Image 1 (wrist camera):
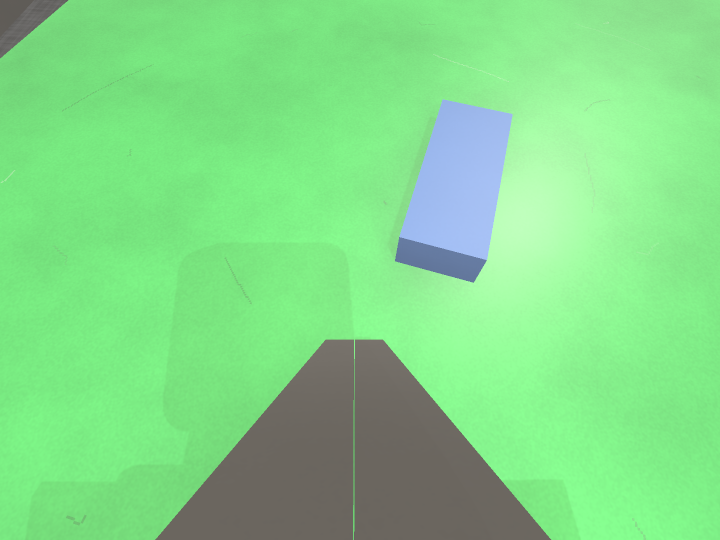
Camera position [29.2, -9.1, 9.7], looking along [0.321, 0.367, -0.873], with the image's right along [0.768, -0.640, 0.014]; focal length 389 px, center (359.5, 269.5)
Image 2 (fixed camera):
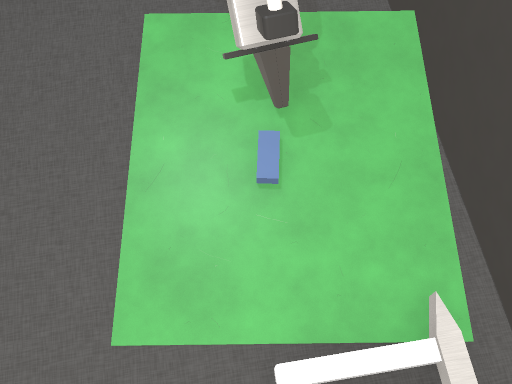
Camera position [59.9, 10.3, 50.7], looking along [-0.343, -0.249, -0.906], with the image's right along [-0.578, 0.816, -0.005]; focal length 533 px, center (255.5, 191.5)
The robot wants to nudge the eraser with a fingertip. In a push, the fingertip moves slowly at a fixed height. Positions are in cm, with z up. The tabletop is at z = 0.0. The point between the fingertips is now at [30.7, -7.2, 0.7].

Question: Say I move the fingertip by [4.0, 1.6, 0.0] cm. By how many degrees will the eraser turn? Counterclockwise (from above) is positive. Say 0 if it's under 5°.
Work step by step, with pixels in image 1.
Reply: The push goes from [354, 368] to [426, 235].
In image 1, it goes mostly up.
The center of mass is at [456, 183].
The push's line passes through the center of mass.
Pushing up, through the center of mass, slides it with almost no turn.
Answer: 0

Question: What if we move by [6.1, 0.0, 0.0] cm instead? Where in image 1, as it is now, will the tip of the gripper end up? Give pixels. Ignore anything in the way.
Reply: [519, 232]

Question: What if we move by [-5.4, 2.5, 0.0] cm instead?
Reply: [82, 439]

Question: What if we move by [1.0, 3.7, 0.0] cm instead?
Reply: [297, 243]

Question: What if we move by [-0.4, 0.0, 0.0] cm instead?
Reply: [339, 380]
